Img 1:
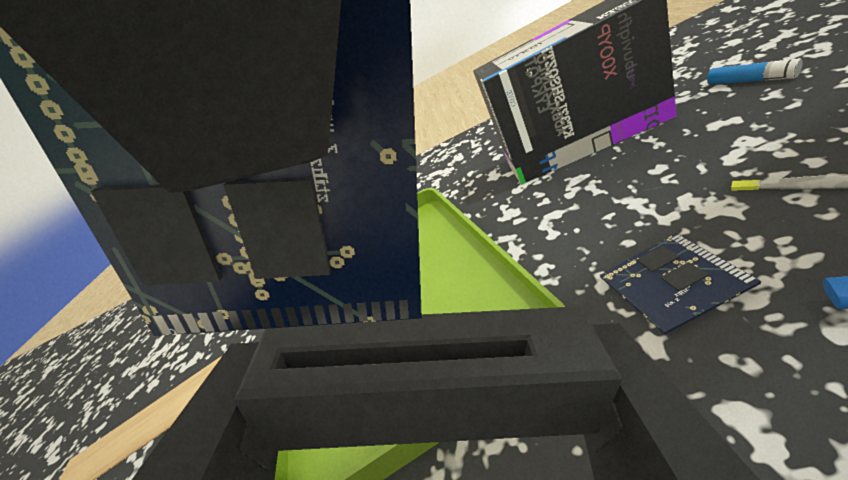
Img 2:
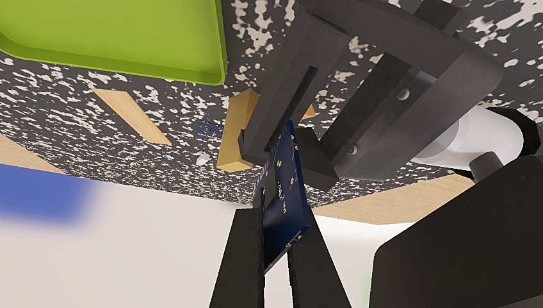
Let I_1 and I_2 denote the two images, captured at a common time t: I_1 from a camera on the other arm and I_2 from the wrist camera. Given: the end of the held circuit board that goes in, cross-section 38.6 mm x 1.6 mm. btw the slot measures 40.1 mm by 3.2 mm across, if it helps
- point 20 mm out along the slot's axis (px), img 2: (294,154)
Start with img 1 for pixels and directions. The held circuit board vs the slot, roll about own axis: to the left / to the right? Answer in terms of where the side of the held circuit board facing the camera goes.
right
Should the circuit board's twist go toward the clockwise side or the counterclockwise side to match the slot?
clockwise
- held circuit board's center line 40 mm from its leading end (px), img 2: (275,261)
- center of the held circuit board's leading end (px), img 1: (291,324)
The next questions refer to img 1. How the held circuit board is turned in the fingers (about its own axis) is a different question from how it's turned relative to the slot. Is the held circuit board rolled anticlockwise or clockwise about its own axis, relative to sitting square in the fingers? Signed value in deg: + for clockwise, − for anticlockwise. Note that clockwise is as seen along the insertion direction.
+24
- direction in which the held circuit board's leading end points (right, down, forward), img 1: [0.02, 0.85, 0.53]
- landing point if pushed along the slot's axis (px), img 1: (302,354)
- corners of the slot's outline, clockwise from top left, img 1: (279,350), (527,337), (533,353), (273,367)
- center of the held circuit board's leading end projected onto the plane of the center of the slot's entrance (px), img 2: (269,146)
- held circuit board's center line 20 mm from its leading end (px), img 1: (255,202)
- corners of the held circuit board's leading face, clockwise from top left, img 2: (288,119), (292,120), (256,187), (253,186)
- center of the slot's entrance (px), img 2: (287,116)
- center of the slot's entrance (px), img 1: (403,351)
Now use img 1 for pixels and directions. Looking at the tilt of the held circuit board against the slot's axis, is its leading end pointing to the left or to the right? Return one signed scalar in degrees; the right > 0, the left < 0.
-1
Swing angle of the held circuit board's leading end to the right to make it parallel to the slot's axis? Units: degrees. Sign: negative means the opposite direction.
+1
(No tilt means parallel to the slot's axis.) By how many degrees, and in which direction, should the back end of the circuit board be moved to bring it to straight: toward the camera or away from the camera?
2°, toward the camera
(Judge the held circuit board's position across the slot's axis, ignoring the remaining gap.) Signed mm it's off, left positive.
15.3 mm
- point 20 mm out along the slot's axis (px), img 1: (393,248)
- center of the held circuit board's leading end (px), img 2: (270,157)
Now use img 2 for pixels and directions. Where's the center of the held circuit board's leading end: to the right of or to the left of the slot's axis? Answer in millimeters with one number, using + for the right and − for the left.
-8.6
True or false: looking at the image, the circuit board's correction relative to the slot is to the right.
True
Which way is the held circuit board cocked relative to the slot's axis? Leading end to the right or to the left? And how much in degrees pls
right, 1°
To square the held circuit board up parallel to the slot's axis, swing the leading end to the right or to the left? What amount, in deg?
left, 1°
